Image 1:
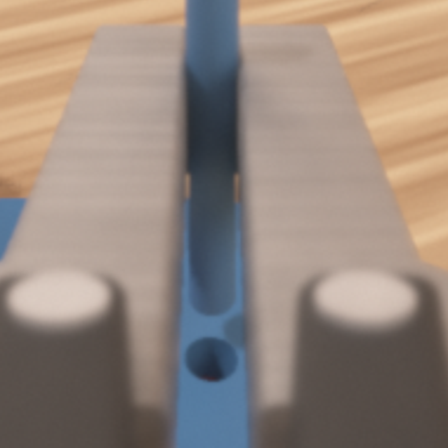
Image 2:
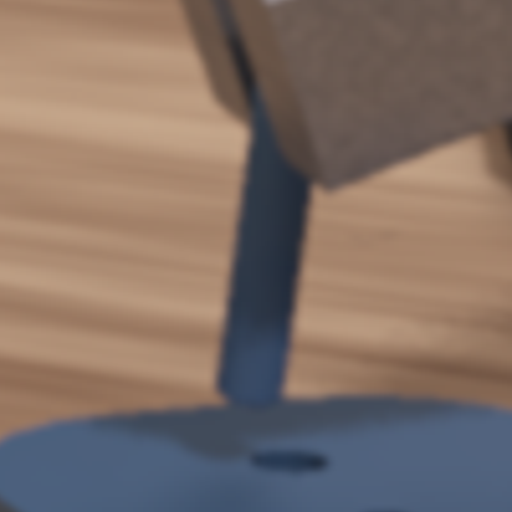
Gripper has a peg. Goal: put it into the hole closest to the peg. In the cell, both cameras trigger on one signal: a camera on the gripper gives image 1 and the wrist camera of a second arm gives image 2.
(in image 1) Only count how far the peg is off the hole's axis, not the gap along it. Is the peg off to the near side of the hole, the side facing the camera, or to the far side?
far
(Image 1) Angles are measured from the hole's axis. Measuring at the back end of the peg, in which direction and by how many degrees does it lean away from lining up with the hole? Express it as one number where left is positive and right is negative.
+4°
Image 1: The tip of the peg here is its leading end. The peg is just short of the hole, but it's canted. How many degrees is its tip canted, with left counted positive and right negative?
-4°
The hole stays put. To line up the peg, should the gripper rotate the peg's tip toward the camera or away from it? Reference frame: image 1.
Rotate the tip 5° toward the camera.
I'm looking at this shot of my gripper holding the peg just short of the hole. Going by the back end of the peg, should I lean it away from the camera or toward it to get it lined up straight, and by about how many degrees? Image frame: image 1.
Away from the camera, 5°
